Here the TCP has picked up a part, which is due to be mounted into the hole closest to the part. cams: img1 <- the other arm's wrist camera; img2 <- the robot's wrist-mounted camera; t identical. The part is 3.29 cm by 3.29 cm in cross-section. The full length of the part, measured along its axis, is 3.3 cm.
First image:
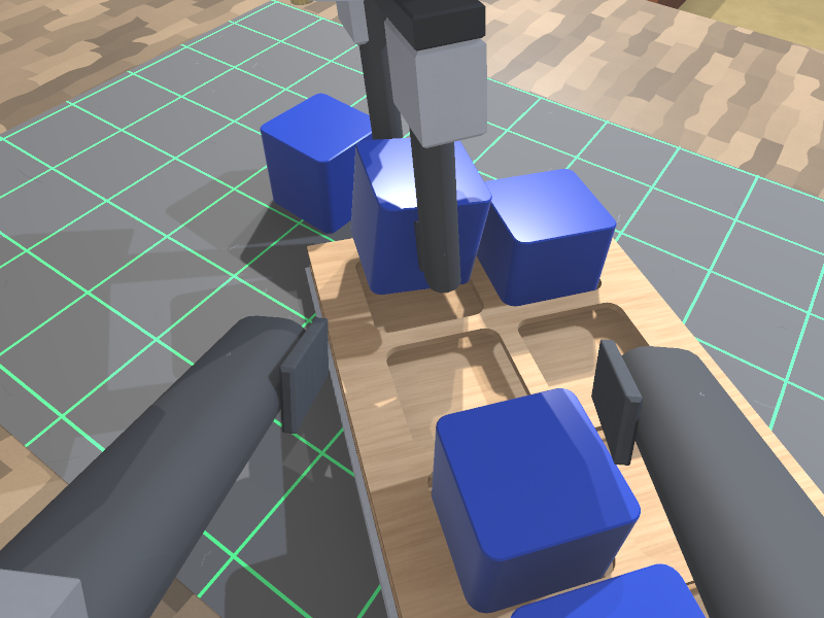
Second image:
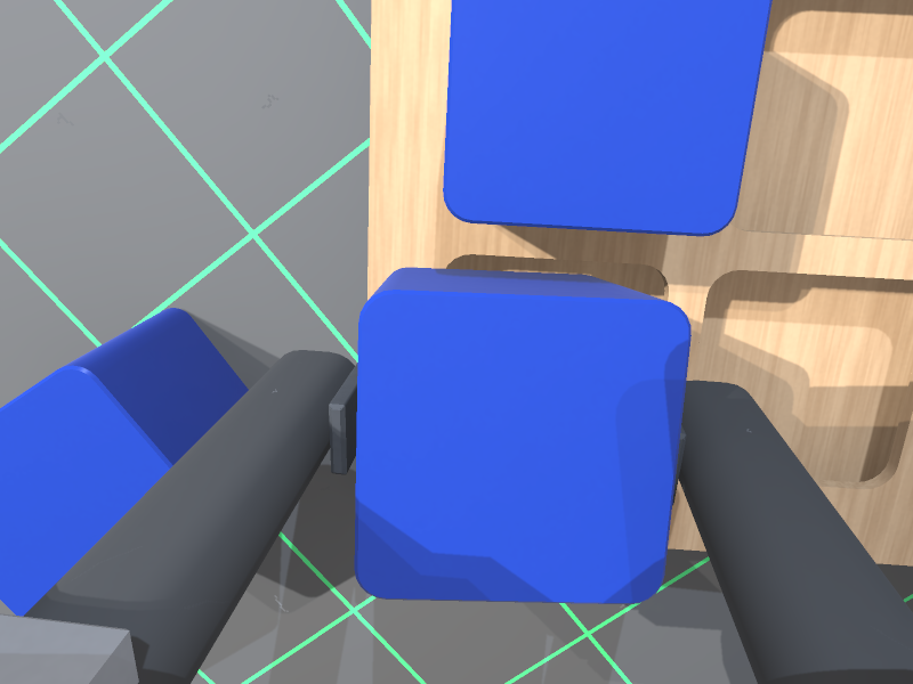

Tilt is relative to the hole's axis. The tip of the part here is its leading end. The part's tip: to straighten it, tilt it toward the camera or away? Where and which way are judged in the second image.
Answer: Toward, by 4°.
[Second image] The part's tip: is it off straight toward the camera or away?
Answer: Away, by 4°.
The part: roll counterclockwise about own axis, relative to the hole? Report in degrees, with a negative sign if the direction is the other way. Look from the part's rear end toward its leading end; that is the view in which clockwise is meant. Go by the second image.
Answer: 1
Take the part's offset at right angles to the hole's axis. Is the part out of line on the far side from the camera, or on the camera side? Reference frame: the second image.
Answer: On the camera side, 2 mm.
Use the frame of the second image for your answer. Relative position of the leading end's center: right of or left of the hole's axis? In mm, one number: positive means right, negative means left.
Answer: -9
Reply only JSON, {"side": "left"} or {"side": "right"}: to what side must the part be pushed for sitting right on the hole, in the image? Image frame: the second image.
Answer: {"side": "right"}
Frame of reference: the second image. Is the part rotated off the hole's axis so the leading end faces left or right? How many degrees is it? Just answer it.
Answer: 5° left
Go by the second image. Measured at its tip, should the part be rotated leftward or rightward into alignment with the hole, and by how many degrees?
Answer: Rightward, 5°
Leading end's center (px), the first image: (409, 254)
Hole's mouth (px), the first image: (417, 285)
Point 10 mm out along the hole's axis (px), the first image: (418, 261)
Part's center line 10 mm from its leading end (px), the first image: (412, 230)
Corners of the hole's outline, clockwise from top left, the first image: (352, 260), (451, 242), (488, 312), (377, 335)
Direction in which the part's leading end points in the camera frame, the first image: [-0.12, 0.66, 0.74]
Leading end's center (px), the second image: (490, 378)
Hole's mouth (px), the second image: (546, 368)
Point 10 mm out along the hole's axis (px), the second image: (553, 389)
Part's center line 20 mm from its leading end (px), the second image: (505, 418)
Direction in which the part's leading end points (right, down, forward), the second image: [-0.03, -0.18, 0.98]
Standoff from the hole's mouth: 6 mm
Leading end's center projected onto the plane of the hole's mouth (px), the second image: (490, 366)
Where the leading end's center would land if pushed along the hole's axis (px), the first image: (408, 267)
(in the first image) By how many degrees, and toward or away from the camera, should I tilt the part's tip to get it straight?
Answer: 2 degrees, toward the camera.
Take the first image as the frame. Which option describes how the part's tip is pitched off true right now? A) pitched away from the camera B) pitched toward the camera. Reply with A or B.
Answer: A
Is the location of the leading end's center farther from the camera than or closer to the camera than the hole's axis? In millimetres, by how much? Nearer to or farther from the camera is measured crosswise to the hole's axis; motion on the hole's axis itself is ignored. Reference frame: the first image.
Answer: 9 mm farther
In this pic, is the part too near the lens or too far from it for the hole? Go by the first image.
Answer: Too far
